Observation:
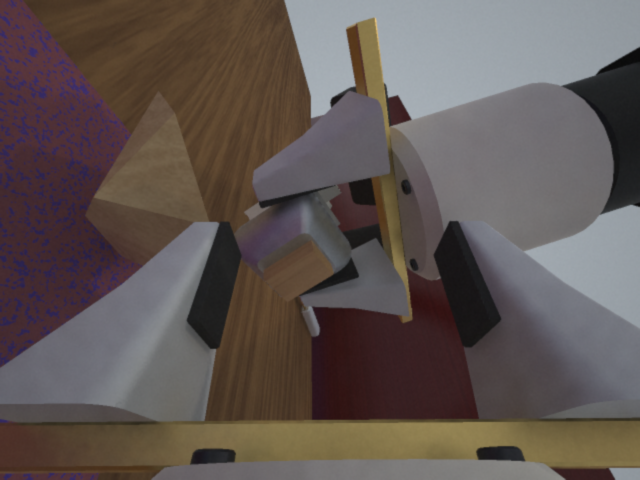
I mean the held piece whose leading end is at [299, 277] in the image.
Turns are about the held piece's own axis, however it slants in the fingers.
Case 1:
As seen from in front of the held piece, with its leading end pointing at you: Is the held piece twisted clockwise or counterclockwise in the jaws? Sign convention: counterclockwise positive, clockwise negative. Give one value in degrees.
17
